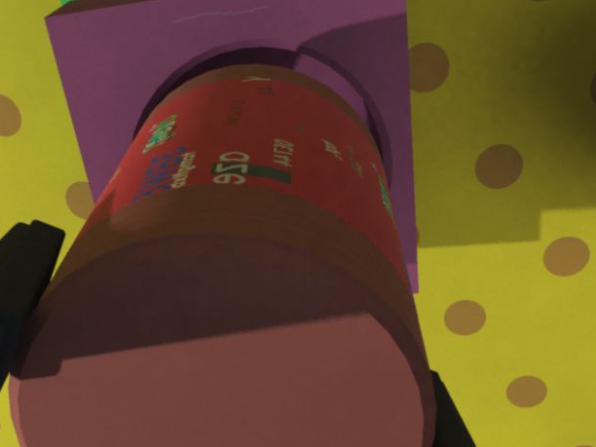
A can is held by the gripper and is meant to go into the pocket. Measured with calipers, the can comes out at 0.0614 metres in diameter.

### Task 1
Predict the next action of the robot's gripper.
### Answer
Tilt the can's back end 4 degrees right, pivoting on its leading end. Move the can 1 mm right and 1 mm away from the camera. Then guide it straight in.
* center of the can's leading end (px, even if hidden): (255, 194)
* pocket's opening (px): (260, 178)
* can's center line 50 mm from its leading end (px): (240, 296)
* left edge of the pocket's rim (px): (137, 185)
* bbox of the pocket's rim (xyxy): [137, 48, 384, 289]
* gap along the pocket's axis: 14 mm
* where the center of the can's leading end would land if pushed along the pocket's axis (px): (254, 176)
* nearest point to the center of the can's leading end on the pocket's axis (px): (262, 197)
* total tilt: 5 degrees
